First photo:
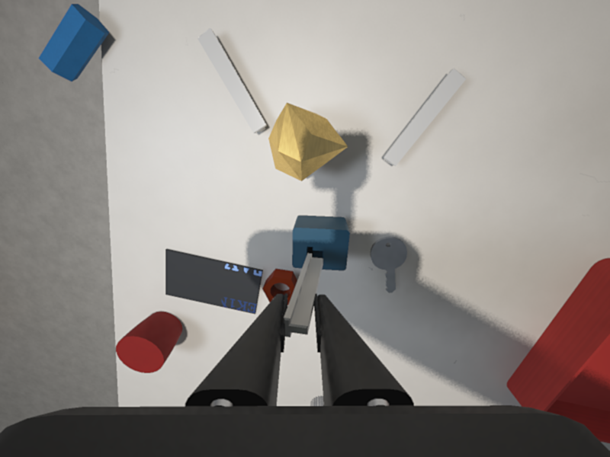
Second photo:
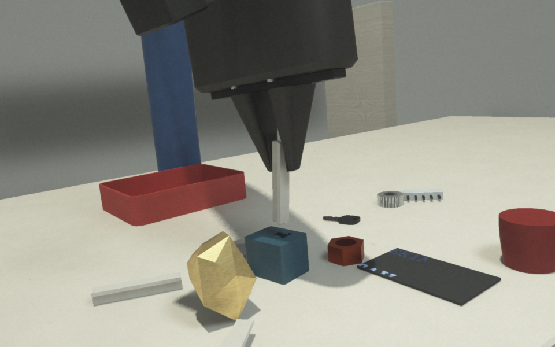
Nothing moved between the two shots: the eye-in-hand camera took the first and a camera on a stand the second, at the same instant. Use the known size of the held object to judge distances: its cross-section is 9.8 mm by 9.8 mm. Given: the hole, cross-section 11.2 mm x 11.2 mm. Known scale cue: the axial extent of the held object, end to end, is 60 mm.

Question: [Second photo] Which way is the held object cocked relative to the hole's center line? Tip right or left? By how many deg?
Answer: left, 5°
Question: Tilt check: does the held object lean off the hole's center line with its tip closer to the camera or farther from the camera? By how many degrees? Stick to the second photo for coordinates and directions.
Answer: farther, 4°
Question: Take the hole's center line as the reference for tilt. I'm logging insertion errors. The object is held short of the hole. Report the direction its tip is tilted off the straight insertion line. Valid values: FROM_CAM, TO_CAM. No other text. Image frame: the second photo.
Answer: FROM_CAM
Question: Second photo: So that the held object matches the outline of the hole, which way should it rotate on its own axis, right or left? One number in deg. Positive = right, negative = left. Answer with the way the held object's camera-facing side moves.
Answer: -1
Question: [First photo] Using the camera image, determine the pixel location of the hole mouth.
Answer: (315, 254)
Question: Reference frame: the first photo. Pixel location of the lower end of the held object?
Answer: (315, 260)
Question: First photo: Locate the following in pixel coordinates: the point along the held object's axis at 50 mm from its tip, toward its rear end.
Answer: (300, 312)
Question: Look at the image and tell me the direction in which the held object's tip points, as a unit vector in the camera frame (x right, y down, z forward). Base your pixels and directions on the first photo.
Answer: [0.17, -0.34, 0.92]
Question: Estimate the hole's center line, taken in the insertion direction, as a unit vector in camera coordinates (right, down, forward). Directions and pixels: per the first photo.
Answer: [0.07, -0.34, 0.94]
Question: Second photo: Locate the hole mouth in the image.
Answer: (281, 234)
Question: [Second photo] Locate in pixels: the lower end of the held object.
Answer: (279, 221)
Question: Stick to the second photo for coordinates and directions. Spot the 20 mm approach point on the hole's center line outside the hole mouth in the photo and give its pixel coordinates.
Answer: (279, 208)
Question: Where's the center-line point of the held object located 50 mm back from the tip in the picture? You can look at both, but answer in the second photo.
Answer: (279, 155)
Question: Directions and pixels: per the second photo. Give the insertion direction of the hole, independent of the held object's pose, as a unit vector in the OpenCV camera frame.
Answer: [0.08, 0.98, 0.20]
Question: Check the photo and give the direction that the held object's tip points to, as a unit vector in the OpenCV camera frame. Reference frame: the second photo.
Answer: [0.00, 0.96, 0.27]
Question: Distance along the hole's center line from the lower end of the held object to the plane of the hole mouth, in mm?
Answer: 9.9 mm
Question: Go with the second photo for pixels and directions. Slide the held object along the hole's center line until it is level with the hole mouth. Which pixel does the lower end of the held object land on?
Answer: (280, 234)
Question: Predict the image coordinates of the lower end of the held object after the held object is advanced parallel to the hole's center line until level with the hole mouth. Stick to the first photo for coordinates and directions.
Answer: (315, 253)
